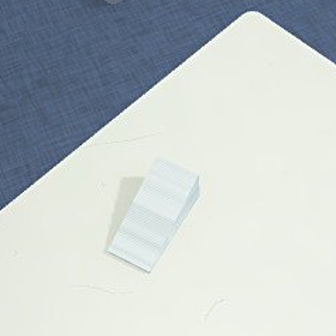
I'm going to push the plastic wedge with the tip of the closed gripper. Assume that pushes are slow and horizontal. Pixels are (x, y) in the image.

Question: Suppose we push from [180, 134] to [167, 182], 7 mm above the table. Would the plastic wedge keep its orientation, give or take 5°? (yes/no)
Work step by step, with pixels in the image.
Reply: In the image, it goes mostly down.
The center of mass is at [160, 207].
The push's line passes through the center of mass.
Pushing down, through the center of mass, slides it with almost no turn.
Answer: yes
